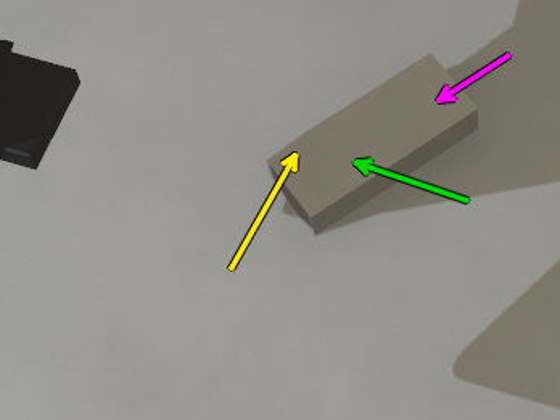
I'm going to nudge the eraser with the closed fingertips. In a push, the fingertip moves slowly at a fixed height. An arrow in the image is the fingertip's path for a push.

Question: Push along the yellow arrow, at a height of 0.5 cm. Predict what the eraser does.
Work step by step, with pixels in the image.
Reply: The push goes from (231, 268) to (295, 155).
In the image, it goes mostly up.
The center of mass is at (373, 143).
The push's line passes left of the center of mass.
Pushing up, left of the center of mass, turns it clockwise.
Answer: It slides, and turns clockwise by about 15° (seen from above).
